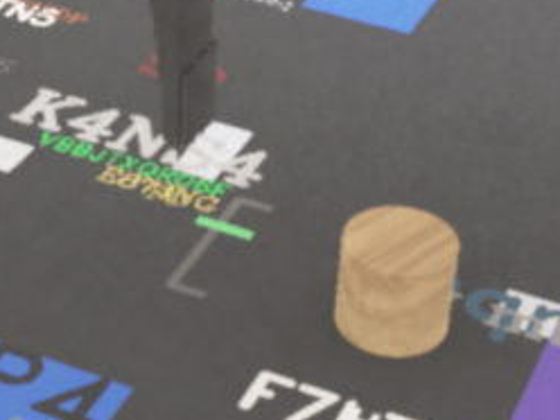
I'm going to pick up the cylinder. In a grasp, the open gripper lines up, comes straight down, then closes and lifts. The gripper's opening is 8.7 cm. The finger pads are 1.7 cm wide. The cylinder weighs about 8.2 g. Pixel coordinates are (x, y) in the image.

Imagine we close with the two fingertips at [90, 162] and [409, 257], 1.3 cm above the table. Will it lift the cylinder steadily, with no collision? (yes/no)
no
